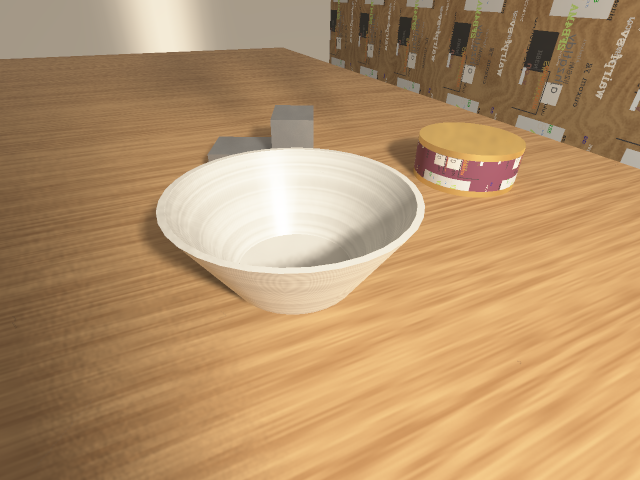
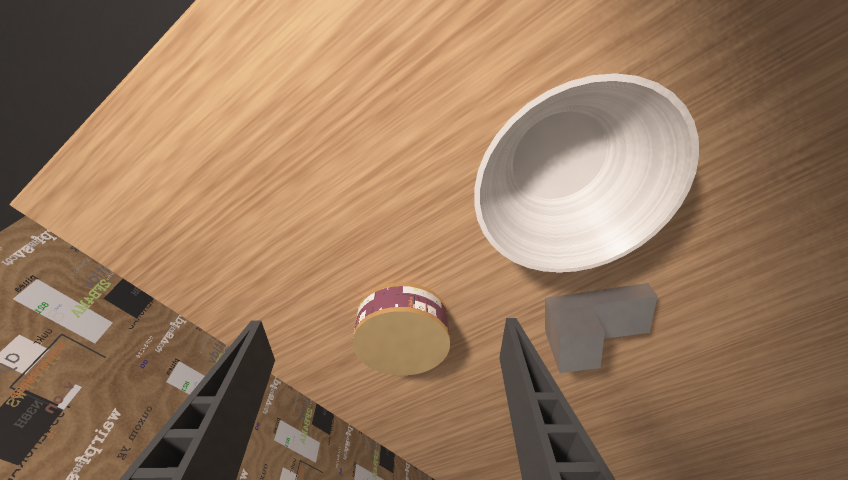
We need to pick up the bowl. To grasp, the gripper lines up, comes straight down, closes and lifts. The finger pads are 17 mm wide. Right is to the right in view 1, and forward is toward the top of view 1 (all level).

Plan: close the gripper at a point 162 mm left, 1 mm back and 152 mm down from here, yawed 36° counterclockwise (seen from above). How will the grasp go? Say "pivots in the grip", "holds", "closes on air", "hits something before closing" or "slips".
pivots in the grip
